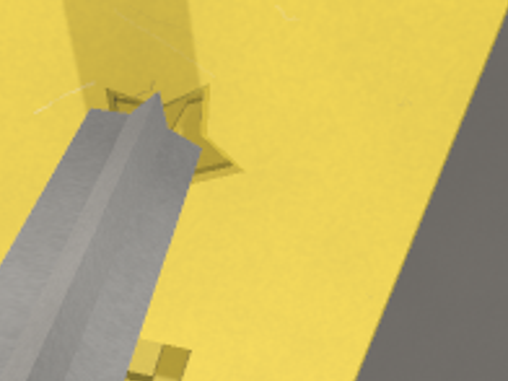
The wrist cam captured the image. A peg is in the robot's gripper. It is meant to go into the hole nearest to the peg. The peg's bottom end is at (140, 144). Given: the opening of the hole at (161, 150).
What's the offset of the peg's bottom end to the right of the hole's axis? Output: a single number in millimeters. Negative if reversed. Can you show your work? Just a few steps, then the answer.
Tip at (140, 144), hole at (161, 150)
Gap along the axis ≈ 3.3 mm
Pushed straight in, it lands at (141, 132)
Its miss has a component of 21.1 px to the left
Scale that way ≈ 8.65 px/mm
Offset = 21.1 / 8.65 = 2.4 mm
Final answer: -2.4

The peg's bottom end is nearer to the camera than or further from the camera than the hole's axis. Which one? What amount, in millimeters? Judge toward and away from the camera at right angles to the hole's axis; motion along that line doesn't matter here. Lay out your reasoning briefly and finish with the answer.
Tip at (140, 144), hole at (161, 150)
Gap along the axis ≈ 3.3 mm
Pushed straight in, it lands at (141, 132)
Its miss has a component of 17.1 px nearer to the camera
Scale that way ≈ 7.82 px/mm
Offset = 17.1 / 7.82 = 2.2 mm
Final answer: 2.2 mm nearer

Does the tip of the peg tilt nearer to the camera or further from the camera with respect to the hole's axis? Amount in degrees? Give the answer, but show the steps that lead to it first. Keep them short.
Tip at (140, 144)
30 mm back along its center line: (82, 274)
If it were straight, that would be at (130, 285)
The difference has a component of 5.9 px nearer to the camera
At about 9.33 px/mm, that's 5.9 / 9.33 = 0.6 mm
Its rear end leans asin(0.6 / 30) = 1° that way, so its tip points further from the camera
Final answer: 1 degree further

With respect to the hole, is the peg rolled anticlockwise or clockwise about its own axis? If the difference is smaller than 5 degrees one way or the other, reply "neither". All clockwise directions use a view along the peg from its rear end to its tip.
anticlockwise
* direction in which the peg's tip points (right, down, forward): [0.14, -0.42, 0.90]
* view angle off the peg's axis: 26 degrees
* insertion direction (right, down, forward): [0.00, -0.45, 0.89]
